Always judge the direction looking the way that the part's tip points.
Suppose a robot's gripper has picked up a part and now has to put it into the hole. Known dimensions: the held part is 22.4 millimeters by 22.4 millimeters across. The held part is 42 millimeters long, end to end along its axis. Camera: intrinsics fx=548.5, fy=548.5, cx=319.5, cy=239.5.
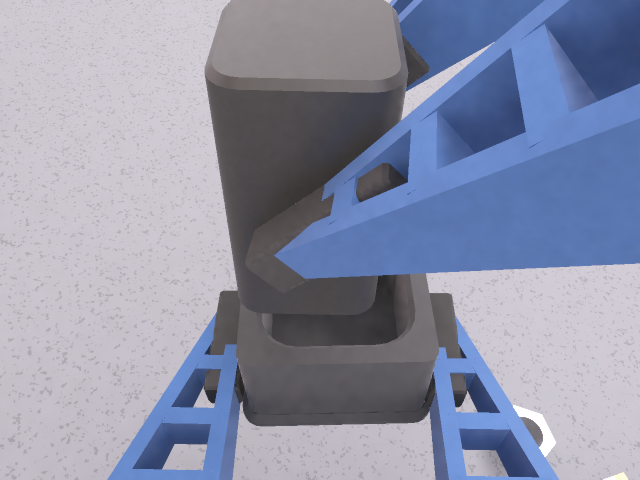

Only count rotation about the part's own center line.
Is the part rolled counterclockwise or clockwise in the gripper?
Counterclockwise
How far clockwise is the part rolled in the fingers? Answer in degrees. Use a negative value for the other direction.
-7.7
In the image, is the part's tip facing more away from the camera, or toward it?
Away
